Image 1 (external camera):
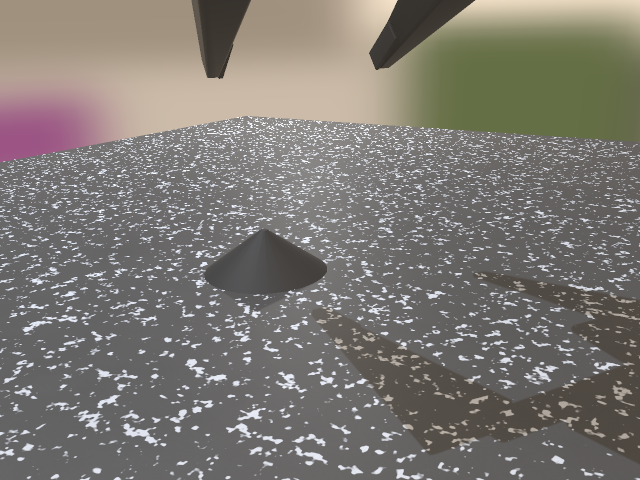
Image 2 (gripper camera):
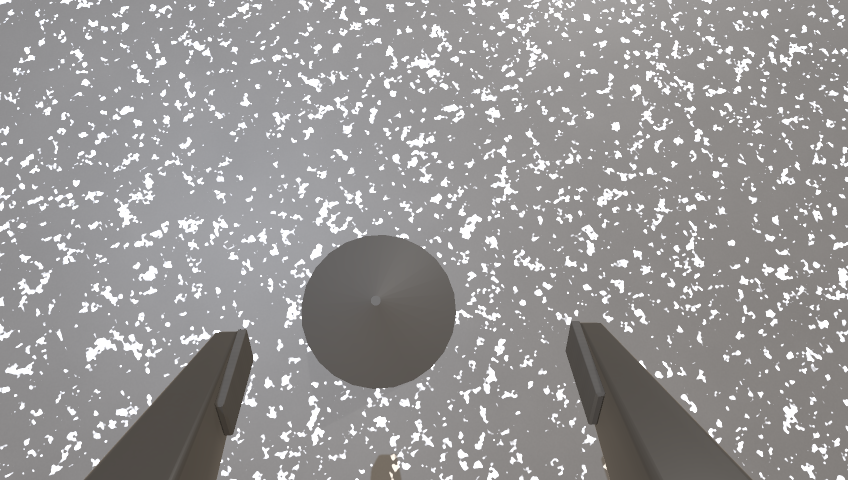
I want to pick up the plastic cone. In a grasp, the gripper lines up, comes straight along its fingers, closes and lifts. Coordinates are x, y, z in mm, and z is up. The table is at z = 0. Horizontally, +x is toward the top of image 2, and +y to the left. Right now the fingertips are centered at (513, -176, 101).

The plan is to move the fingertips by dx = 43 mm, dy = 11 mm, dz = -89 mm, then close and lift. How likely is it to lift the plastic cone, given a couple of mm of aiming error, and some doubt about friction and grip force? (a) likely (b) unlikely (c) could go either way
b

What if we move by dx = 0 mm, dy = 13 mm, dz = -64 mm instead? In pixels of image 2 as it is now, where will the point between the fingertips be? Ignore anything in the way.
(371, 358)

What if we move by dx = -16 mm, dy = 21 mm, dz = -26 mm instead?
(329, 409)

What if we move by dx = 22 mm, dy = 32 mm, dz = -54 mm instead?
(312, 286)

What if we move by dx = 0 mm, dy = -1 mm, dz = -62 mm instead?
(412, 358)
